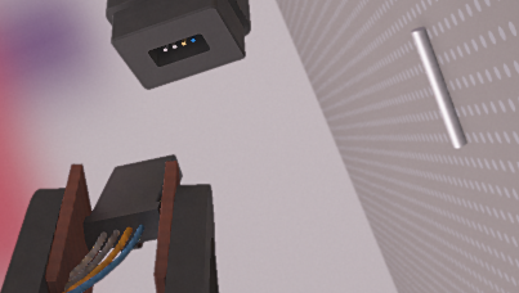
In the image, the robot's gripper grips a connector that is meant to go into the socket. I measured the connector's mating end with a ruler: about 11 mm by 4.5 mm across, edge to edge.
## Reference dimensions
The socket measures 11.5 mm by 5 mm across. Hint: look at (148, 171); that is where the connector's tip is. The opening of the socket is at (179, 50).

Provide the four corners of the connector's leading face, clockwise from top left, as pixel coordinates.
(113, 166), (175, 152), (183, 176), (122, 189)
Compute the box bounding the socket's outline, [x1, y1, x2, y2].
[146, 33, 211, 67]
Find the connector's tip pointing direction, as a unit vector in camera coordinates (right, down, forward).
[0.10, -0.33, 0.94]
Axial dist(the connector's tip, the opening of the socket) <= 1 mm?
no
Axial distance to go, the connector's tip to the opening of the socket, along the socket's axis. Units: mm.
30.4 mm
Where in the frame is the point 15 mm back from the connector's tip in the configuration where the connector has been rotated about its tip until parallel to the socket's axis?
(145, 249)
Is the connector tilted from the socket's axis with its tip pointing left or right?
right
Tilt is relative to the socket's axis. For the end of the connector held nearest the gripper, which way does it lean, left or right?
left
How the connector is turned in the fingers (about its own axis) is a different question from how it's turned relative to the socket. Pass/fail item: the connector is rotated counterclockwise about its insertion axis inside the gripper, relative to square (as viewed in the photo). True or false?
True
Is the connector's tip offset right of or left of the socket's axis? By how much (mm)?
left, 4.9 mm
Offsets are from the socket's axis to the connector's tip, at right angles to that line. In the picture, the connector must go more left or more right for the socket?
More right
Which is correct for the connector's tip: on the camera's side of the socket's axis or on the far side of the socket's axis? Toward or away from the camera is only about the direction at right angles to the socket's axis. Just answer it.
camera's side
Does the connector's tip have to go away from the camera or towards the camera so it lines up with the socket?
away
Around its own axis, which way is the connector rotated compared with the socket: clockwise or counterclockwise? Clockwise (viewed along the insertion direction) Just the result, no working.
clockwise
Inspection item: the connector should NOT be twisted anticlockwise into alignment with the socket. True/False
False
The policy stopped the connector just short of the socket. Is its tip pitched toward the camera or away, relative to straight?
Its tip is pitched away from the camera.
